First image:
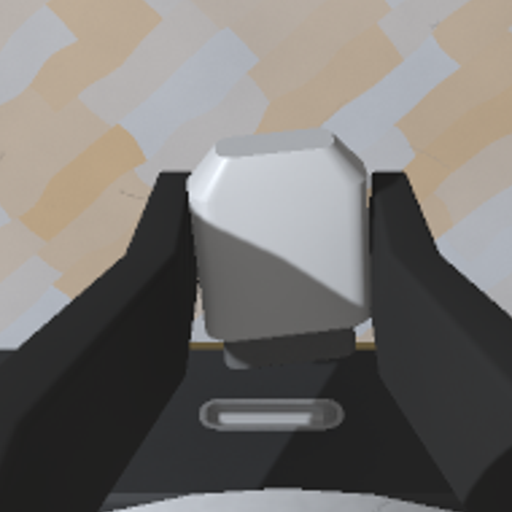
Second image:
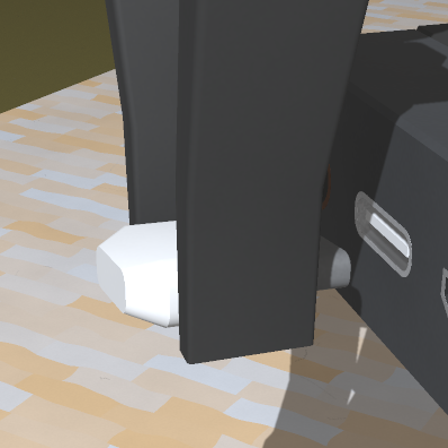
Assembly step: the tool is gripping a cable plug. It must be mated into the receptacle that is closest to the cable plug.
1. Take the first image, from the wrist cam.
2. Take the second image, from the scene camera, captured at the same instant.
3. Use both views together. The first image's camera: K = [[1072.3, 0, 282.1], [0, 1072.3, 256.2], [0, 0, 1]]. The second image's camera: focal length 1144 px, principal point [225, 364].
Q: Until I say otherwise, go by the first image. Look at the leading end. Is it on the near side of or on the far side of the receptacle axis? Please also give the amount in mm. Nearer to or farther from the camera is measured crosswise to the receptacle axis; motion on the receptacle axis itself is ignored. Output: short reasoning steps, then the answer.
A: The first image: leading end at [290, 353], receptacle at [271, 413]
The second image: leading end at [323, 254], receptacle at [381, 232]
Let g be the gap along the axis, d the offset away from the first image's camera, and s the offset to the right in the first image
s ≈ 3.3 mm
In the first image it looks 10.4 mm out along the axis: 0.81 g + 0.59 d - 0.01 s = 10.4
In the second image it looks 2.5 mm across the axis (down is positive): 0.91 d - 0.42 s = 2.5
Solving: g = 9.8 mm, d = 4.3 mm
=> 4.3 mm to the far side
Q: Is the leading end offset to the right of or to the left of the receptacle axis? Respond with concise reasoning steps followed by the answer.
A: Leading end at [290, 353], receptacle at [271, 413]
Gap along the axis ≈ 9.8 mm
Pushed straight in, it lands at [290, 399]
Its miss has a component of 18.9 px right
Scale that way ≈ 5.67 px/mm
Offset = 18.9 / 5.67 = 3.3 mm
=> Right
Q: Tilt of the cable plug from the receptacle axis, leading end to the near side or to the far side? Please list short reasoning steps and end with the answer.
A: Leading end at [290, 353]
30 mm back along its center line: [278, 200]
If it were straight, that would be at [291, 195]
The difference has a component of 4.1 px to the near side
At about 2.64 px/mm, that's 4.1 / 2.64 = 1.6 mm
Its rear end leans asin(1.6 / 30) = 3° that way, so its leading end points to the far side
=> Far side
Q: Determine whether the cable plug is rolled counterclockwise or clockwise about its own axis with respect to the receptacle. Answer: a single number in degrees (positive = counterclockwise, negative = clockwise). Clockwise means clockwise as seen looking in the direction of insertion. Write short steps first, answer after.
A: Across its leading end, its midline runs from [225, 360] to [354, 345]
Matched to the receptacle, that would run from [225, 356] to [355, 349]
So it's rolled about 6° counterclockwise
=> 6
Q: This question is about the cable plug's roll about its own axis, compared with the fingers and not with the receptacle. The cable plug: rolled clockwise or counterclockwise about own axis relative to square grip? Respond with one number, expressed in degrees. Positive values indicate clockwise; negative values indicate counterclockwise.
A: -6
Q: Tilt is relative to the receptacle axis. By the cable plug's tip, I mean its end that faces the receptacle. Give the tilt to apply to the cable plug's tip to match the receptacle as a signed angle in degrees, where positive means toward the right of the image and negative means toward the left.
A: -4°
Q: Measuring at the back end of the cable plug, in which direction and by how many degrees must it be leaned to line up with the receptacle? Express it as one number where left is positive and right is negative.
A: -4°
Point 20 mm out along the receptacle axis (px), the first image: [270, 315]
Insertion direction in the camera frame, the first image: [0.00, 0.88, 0.47]
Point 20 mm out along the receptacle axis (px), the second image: [277, 246]
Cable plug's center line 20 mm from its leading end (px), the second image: [220, 266]
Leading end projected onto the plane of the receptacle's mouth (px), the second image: [373, 247]
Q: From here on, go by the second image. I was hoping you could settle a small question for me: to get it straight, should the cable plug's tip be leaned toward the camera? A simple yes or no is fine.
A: Yes
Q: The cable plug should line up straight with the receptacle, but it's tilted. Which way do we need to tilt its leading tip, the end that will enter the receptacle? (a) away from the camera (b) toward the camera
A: b
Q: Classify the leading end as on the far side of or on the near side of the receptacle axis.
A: Far side
